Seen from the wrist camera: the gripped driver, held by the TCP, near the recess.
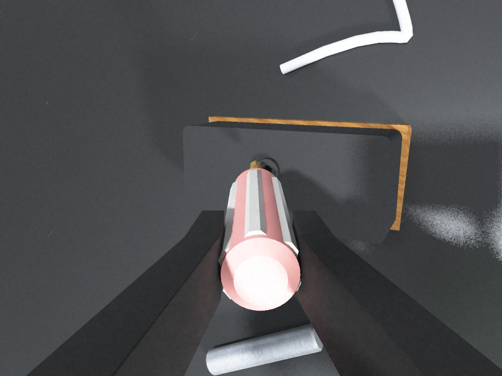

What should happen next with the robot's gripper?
Swing the gripped driver's tail end 11.8° toward the top of the picture and 23.7° further from the camera, pivoting on its tip. Move the gripped driver 4 mm toward the bottom of the picture and 2 mm further from the camera. Then push it straight in.
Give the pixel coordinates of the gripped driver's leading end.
(255, 165)
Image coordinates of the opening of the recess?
(265, 170)
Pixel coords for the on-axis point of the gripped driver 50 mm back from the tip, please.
(256, 193)
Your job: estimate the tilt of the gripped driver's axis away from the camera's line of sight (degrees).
12.0°
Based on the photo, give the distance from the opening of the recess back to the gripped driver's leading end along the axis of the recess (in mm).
11 mm
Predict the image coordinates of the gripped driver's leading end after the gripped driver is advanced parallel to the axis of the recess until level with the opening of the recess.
(265, 161)
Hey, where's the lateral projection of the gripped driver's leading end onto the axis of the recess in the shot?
(255, 175)
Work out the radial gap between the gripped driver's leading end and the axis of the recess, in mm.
5 mm
